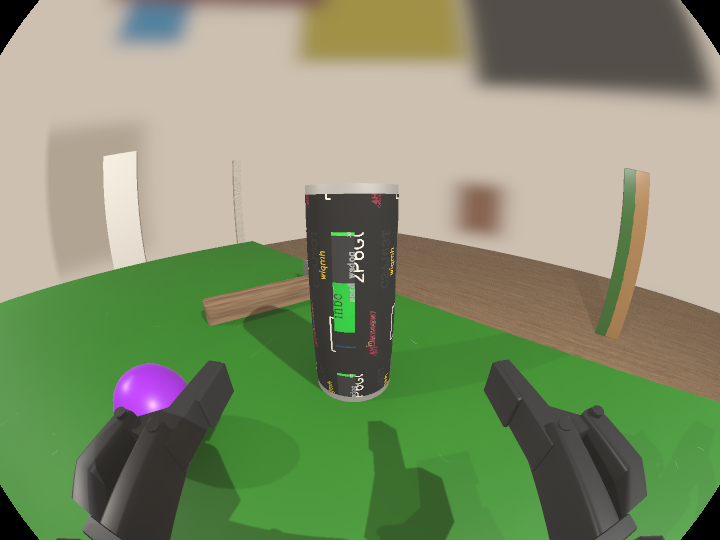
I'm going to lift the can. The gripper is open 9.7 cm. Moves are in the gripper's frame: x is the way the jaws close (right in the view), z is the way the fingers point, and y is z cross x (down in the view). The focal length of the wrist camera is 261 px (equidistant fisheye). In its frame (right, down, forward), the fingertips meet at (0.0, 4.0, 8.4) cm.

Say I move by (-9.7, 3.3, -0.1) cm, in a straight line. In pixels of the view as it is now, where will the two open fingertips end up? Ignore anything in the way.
(114, 392) and (250, 432)

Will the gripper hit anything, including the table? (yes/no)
yes

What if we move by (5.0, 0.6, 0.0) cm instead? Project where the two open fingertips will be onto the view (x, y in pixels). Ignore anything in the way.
(362, 398) and (571, 369)

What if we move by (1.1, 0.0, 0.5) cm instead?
(259, 372) and (506, 366)

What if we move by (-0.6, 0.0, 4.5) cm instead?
(254, 321) and (441, 322)

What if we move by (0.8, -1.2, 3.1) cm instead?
(267, 314) and (480, 312)

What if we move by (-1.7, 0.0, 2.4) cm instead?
(219, 341) and (431, 345)

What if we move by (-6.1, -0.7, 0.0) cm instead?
(123, 343) and (322, 371)

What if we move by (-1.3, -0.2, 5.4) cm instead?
(248, 309) and (424, 310)

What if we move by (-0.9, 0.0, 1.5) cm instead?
(225, 353) and (454, 356)
